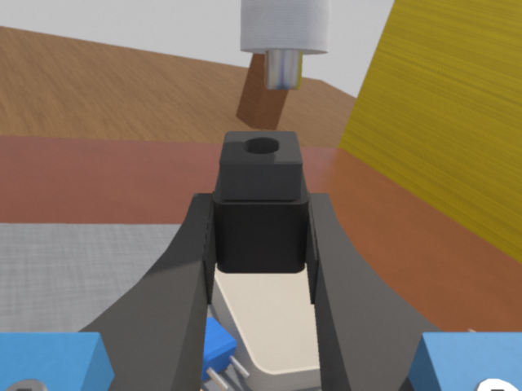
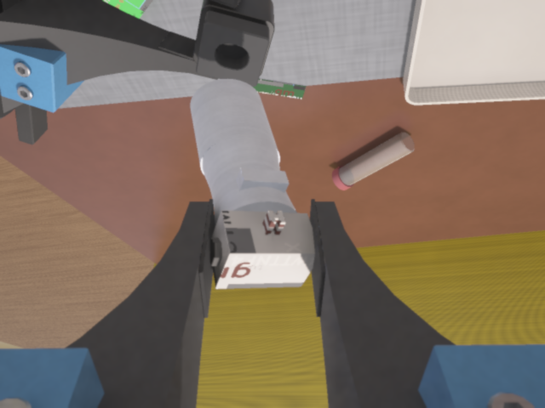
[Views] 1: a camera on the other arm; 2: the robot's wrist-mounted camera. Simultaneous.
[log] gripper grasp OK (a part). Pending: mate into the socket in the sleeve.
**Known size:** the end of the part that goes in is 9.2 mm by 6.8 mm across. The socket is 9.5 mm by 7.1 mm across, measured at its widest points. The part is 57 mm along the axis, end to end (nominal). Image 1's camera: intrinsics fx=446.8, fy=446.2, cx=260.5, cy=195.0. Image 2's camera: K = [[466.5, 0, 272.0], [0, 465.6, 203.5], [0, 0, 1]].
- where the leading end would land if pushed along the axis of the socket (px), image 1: (281, 146)
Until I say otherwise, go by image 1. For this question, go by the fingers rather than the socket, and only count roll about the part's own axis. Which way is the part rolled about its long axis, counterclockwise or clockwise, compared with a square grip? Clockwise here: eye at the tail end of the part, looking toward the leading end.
clockwise
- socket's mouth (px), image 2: (231, 56)
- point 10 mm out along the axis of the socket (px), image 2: (230, 75)
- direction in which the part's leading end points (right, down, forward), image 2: [-0.22, -0.75, 0.63]
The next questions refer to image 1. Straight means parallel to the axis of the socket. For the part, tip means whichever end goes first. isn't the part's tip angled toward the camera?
yes
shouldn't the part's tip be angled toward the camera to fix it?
no
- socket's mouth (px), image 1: (261, 144)
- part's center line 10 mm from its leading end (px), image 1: (284, 32)
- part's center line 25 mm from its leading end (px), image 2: (238, 154)
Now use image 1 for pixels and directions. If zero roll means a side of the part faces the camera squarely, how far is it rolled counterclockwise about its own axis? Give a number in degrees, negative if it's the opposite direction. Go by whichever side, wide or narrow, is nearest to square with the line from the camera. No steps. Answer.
+1
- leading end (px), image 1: (282, 89)
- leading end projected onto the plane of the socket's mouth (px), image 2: (224, 68)
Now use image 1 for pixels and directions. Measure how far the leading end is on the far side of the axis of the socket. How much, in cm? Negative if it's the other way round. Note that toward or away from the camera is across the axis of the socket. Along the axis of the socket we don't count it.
-0.10
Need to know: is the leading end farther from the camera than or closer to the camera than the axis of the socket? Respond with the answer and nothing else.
closer
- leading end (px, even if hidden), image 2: (222, 90)
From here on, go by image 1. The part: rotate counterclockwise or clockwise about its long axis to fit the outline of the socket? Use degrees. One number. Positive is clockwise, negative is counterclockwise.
-2
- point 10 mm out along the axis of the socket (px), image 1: (261, 95)
